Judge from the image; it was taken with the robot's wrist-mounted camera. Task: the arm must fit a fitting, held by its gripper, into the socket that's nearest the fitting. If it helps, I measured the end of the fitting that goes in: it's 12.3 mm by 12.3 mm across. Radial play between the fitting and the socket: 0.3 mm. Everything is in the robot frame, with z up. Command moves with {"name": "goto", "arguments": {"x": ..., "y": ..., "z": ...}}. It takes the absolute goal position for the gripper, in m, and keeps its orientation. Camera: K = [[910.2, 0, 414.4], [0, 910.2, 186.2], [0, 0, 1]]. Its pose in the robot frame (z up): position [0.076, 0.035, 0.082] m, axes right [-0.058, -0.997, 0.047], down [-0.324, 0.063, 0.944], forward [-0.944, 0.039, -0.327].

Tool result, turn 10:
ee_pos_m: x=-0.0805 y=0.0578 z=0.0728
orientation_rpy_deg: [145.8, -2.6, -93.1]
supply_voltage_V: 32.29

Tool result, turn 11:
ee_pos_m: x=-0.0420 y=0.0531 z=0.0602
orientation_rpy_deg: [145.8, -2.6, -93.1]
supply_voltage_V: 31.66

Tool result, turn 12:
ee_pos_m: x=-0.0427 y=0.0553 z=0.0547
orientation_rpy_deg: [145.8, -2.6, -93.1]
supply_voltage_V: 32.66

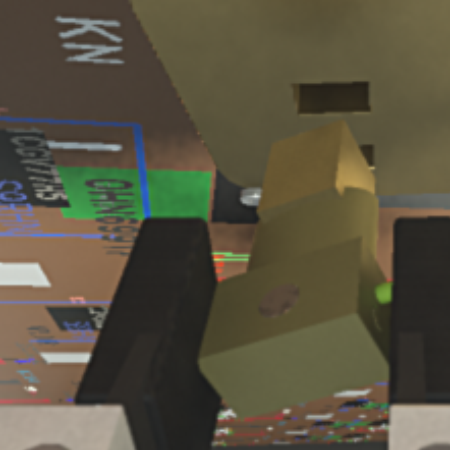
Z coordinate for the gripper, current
0.0547

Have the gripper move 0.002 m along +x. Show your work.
Now at x=-0.0427 y=0.0553 z=0.0547
Move by x=0.0020 y=0.0000 z=0.0000
x: -0.0427 + 0.0020 = -0.0407
y: 0.0553 + 0.0000 = 0.0553
z: 0.0547 + 0.0000 = 0.0547
=> {"name": "goto", "arguments": {"x": -0.0407, "y": 0.0553, "z": 0.0547}}
